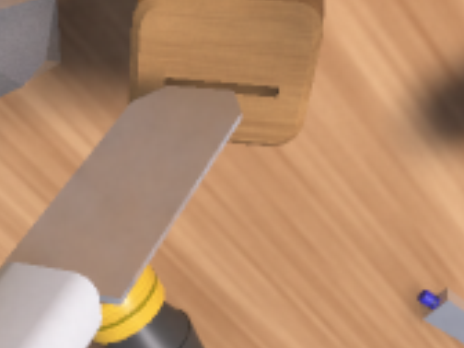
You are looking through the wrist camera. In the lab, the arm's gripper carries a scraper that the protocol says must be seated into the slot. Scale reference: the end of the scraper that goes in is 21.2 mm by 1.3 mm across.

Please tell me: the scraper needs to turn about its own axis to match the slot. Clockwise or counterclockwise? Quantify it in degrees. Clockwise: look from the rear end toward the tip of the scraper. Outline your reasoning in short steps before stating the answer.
Across its tip, its midline runs from (167, 87) to (233, 92)
Matched to the slot, that would run from (167, 82) to (233, 97)
So it's rolled about 8° counterclockwise
Final answer: 8 degrees clockwise

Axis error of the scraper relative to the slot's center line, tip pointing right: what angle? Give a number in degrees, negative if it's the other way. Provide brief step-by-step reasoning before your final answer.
Tip at (200, 89)
50 mm back along its center line: (91, 240)
If it were straight, that would be at (167, 257)
The difference has a component of 78.6 px left
At about 6.44 px/mm, that's 78.6 / 6.44 = 12.2 mm
Its rear end leans asin(12.2 / 50) = 14° that way, so its tip points right
Final answer: 14

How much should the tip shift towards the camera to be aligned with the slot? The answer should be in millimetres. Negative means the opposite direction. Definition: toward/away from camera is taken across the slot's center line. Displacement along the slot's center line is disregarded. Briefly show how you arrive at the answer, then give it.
Tip at (200, 89), slot at (221, 87)
Gap along the axis ≈ 7.9 mm
Pushed straight in, it lands at (204, 68)
Its miss has a component of 16.5 px towards the camera
Scale that way ≈ 5.17 px/mm
Offset = 16.5 / 5.17 = 3.2 mm
Final answer: -3.2
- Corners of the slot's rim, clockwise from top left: (165, 77), (279, 87), (277, 97), (164, 87)
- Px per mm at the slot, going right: 5.2
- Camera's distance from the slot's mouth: 19.5 cm
